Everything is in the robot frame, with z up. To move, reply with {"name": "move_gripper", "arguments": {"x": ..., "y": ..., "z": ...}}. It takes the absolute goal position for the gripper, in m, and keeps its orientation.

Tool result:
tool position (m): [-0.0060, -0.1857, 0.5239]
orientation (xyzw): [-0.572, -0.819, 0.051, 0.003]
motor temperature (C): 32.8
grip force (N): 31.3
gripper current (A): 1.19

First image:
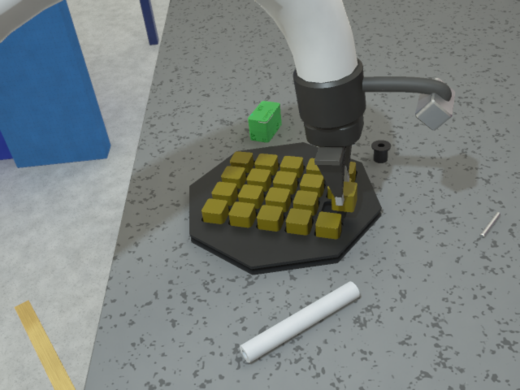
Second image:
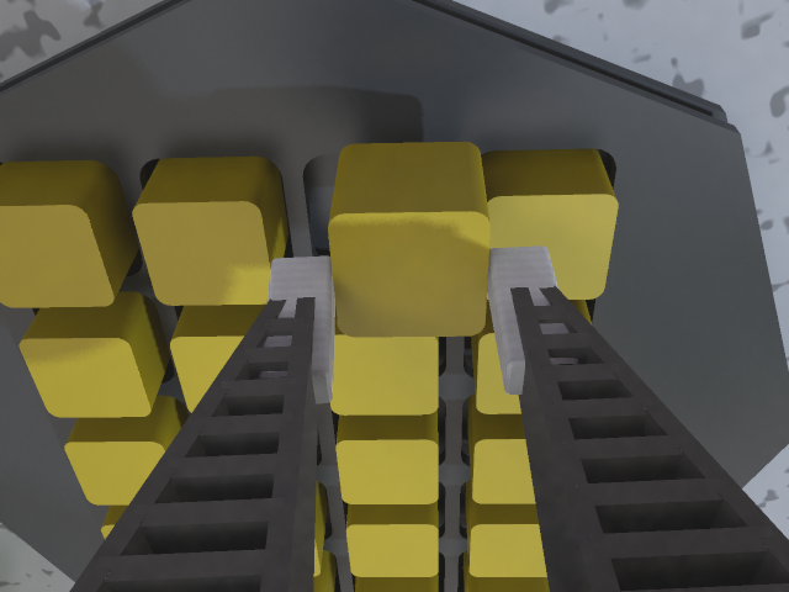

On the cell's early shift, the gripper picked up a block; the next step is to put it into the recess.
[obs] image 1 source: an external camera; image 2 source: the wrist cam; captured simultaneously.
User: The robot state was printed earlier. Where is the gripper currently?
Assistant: [-0.0060, -0.1857, 0.5239]
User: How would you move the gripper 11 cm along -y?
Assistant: {"name": "move_gripper", "arguments": {"x": -0.0060, "y": -0.2957, "z": 0.5239}}
